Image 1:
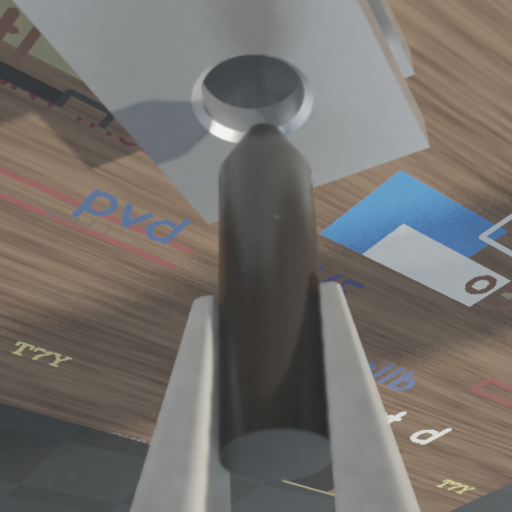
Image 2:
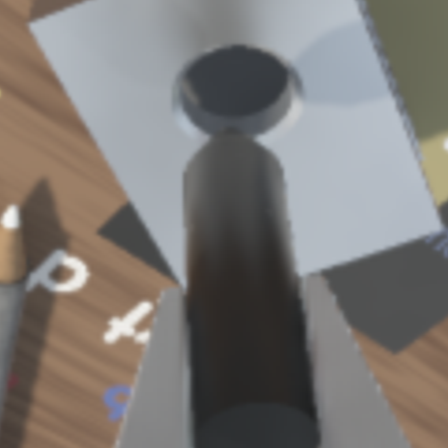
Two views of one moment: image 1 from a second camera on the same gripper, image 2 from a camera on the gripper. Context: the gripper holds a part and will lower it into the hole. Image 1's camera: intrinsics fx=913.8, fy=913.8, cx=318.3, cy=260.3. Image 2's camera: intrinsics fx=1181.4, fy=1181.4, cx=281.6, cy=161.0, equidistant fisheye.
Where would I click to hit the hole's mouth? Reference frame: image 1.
(252, 101)
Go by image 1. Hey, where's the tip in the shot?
(263, 136)
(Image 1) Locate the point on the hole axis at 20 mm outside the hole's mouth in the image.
(256, 189)
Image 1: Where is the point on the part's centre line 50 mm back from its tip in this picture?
(275, 411)
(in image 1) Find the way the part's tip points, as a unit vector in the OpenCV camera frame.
[-0.07, -0.79, 0.61]
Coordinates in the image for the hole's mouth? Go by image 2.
(237, 99)
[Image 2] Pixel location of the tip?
(230, 143)
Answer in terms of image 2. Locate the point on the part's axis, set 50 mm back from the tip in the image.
(253, 402)
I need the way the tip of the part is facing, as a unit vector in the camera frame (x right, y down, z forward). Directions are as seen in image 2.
[-0.09, -0.61, 0.79]
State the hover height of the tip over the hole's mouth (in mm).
9.7 mm
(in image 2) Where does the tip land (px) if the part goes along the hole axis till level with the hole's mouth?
(227, 105)
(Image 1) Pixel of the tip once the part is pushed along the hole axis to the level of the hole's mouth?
(261, 95)
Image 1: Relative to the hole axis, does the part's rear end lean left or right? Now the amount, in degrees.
0°
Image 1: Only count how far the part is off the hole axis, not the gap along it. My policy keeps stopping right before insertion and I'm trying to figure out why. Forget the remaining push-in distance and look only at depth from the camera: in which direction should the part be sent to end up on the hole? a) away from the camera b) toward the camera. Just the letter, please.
a
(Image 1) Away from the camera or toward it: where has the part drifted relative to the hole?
Toward it
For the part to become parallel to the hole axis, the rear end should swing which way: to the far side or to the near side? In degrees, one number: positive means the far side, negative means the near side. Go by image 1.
0
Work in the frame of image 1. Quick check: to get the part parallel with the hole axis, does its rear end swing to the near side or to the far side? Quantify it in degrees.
0°
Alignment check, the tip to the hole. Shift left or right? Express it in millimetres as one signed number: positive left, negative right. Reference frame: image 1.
1.5
